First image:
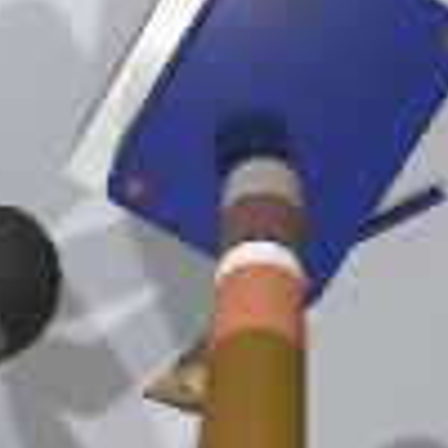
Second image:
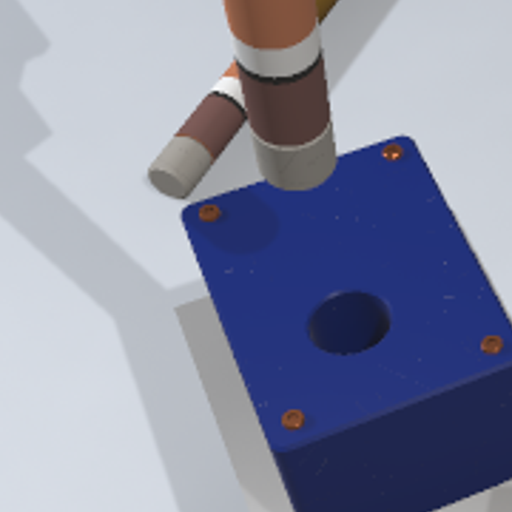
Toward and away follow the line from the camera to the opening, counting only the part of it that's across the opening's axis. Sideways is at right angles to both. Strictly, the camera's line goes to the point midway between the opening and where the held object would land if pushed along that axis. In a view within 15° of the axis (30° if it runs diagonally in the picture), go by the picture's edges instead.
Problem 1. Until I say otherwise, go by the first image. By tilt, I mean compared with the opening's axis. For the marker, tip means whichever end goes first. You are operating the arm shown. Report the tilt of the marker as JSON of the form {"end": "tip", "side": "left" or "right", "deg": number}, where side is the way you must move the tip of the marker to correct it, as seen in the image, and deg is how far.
{"end": "tip", "side": "left", "deg": 4}
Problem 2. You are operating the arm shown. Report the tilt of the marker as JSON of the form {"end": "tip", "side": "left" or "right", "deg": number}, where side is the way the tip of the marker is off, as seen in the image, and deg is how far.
{"end": "tip", "side": "right", "deg": 4}
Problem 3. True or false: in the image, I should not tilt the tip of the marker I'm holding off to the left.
False
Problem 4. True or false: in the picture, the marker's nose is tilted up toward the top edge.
True
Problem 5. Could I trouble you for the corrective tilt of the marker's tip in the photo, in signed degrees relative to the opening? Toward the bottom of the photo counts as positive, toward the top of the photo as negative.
+11°
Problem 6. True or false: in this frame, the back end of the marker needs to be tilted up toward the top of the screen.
True
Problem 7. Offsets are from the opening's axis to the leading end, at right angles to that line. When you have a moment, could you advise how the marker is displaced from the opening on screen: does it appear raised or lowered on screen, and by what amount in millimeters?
Raised, 1.3 mm
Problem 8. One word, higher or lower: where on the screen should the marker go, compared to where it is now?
lower
